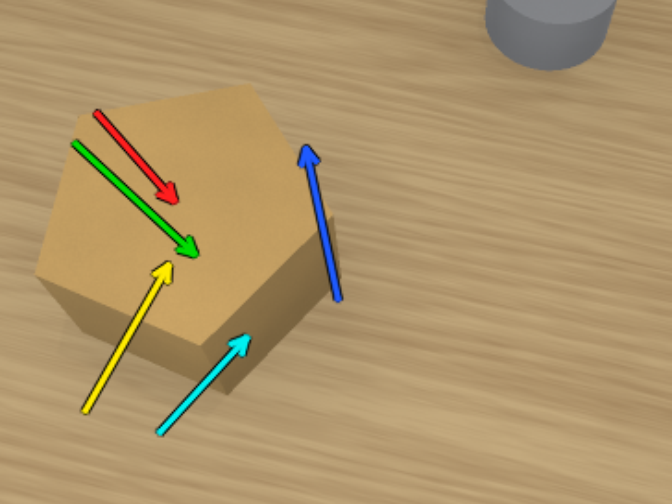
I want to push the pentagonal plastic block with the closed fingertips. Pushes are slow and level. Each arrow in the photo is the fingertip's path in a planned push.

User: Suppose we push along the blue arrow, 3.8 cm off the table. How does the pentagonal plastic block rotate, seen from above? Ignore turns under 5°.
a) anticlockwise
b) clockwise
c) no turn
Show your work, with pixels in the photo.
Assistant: The push goes from (338, 299) to (305, 148).
In the photo, it goes mostly up.
The center of mass is at (194, 236). Projected to the push's height, it's at (183, 210).
The push's line passes right of the center of mass.
Pushing up, right of the center of mass, turns it counterclockwise.
Answer: a
